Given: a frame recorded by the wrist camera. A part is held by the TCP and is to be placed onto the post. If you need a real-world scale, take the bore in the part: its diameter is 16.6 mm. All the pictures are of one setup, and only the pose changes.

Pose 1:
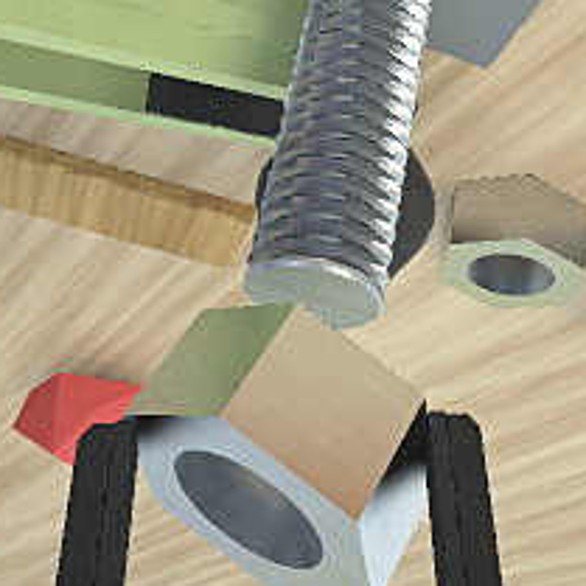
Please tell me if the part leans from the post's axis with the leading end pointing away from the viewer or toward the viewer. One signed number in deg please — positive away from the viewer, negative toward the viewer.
8
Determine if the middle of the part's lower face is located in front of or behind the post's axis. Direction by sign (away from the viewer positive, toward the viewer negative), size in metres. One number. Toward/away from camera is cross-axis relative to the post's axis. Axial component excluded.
0.0010

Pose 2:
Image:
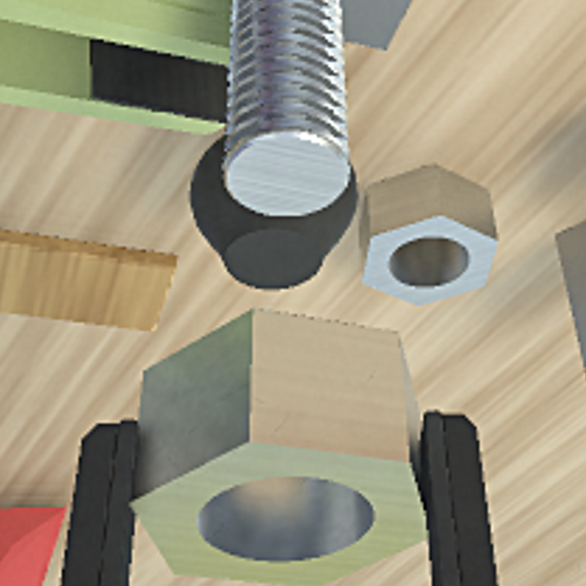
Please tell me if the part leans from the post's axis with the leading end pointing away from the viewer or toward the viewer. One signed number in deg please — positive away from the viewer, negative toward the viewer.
0
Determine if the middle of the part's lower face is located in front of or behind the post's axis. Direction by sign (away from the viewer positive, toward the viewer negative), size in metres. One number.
0.0000

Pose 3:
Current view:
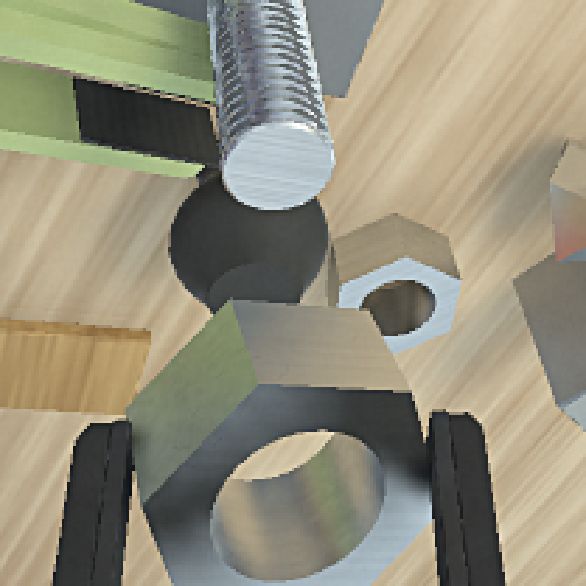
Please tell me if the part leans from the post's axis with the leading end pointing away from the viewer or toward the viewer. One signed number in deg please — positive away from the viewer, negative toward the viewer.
12
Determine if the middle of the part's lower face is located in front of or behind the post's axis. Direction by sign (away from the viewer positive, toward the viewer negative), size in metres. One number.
-0.0030

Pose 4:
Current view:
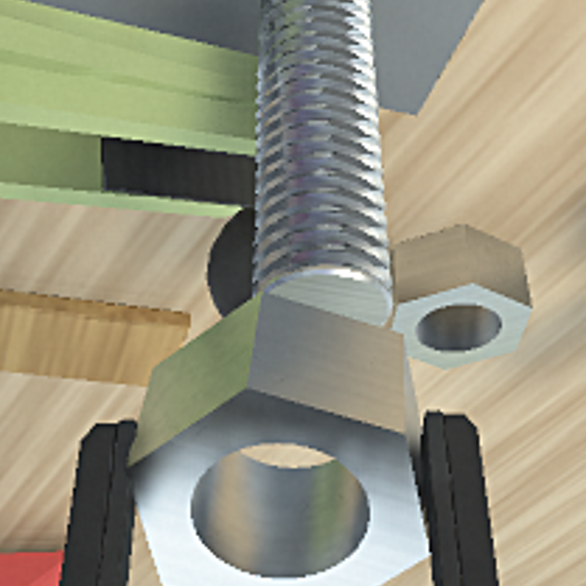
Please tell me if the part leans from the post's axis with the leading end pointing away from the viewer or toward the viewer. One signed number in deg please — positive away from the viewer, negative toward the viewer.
19
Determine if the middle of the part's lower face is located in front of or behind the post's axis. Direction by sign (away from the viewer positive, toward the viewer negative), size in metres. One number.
0.0007

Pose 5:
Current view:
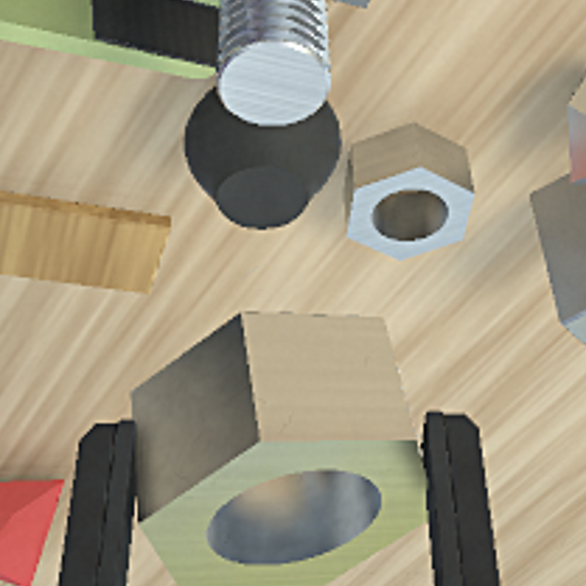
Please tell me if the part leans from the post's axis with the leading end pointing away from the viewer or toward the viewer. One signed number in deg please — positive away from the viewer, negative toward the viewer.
-1
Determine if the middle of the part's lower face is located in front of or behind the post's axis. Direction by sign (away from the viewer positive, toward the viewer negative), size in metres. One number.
0.0000

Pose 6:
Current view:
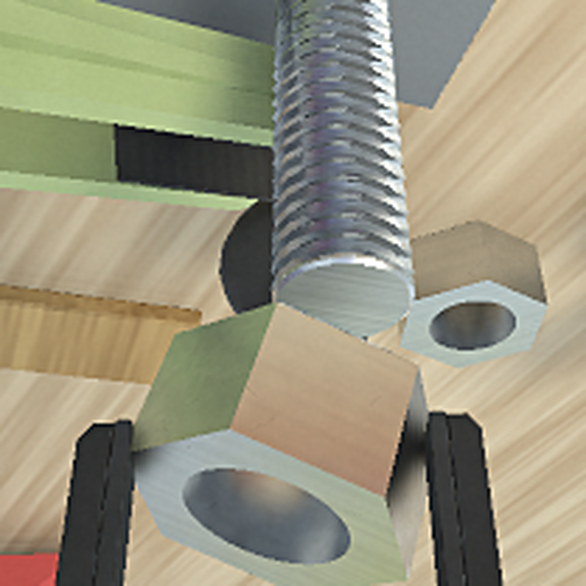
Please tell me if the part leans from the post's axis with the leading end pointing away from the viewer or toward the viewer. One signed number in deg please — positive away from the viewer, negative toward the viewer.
2
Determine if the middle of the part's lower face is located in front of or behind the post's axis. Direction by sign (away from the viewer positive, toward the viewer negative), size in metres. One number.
0.0021

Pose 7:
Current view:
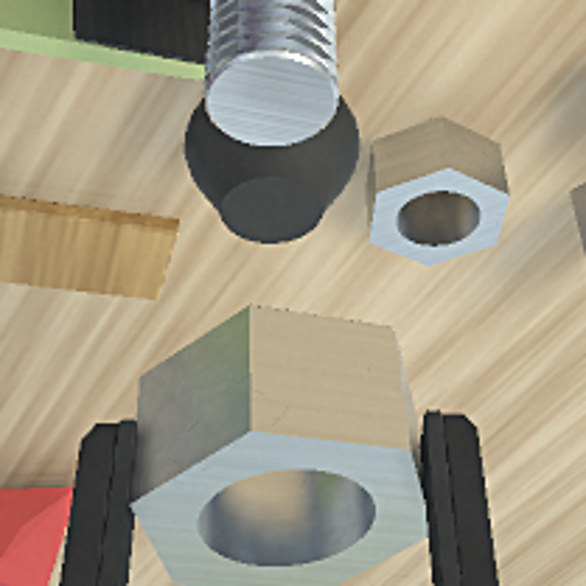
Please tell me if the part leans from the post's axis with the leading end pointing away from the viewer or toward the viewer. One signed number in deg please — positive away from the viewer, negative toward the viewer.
4
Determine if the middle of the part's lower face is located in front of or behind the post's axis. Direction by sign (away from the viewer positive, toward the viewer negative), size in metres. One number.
0.0136

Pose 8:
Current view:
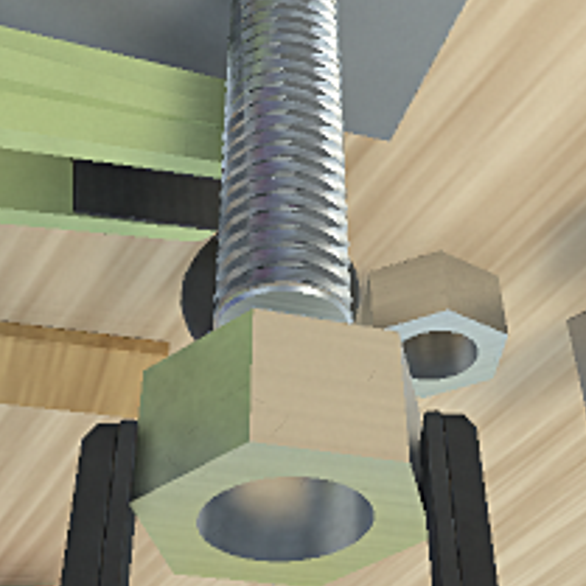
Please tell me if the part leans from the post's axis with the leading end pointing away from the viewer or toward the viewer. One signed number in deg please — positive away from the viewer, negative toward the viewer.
0
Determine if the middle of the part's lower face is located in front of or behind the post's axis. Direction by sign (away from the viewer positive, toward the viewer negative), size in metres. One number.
-0.0037
